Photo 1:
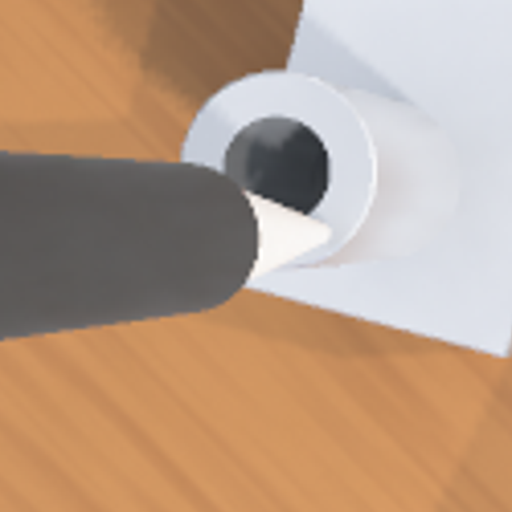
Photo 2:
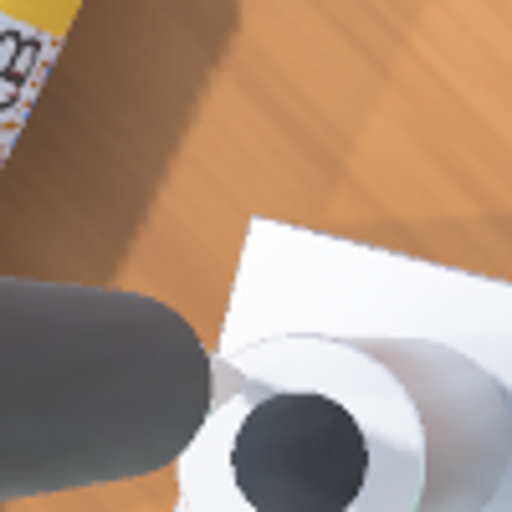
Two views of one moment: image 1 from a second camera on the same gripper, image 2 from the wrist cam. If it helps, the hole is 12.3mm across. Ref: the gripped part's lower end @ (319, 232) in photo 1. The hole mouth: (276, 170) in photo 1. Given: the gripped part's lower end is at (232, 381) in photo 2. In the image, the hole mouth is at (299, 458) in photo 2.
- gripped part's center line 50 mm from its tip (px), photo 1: (132, 240)
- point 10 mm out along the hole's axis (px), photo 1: (249, 168)
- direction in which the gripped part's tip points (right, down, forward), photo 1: [0.12, -0.03, 0.99]
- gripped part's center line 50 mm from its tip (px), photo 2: (69, 386)
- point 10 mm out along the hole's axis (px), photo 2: (270, 464)
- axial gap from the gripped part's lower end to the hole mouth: 2 mm
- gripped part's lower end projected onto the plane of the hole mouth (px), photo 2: (238, 381)
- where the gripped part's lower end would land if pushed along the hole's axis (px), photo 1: (324, 232)
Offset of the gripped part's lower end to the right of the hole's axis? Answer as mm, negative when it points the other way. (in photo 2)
-5
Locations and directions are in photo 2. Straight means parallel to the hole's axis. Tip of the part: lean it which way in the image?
Right
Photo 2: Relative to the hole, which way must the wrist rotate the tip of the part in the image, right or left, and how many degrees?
Right, 3 degrees
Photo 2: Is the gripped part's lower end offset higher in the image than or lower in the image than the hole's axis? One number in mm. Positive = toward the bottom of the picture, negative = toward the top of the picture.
-7
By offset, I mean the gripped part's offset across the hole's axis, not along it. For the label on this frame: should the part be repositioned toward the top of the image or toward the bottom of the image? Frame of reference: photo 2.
Bottom
